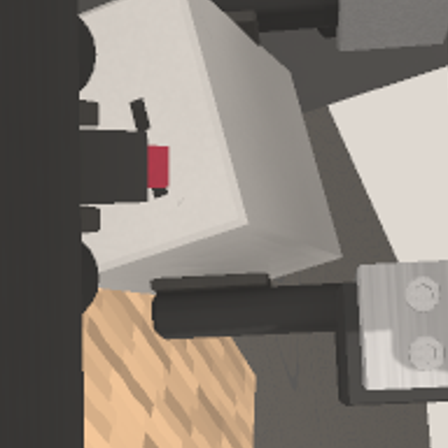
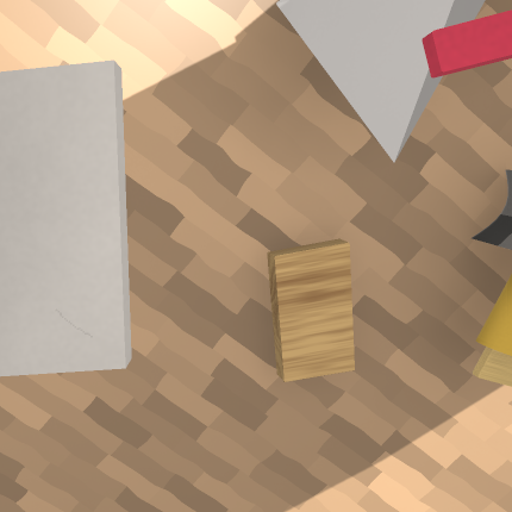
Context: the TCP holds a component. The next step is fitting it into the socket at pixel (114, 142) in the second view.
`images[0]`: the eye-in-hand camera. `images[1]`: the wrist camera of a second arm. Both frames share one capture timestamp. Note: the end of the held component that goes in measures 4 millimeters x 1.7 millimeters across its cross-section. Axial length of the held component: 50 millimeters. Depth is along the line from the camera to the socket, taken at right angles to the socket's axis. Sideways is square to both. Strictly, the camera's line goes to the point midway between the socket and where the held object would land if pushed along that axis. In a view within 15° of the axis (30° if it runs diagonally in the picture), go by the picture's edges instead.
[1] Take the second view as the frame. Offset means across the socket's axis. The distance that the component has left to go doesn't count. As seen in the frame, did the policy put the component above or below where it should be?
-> Above
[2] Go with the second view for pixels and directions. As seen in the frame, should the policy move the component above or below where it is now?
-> Below
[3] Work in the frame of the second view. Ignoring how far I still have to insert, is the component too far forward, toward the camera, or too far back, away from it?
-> It's too far forward.
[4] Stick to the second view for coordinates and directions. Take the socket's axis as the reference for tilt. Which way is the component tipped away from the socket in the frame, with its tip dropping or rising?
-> dropping
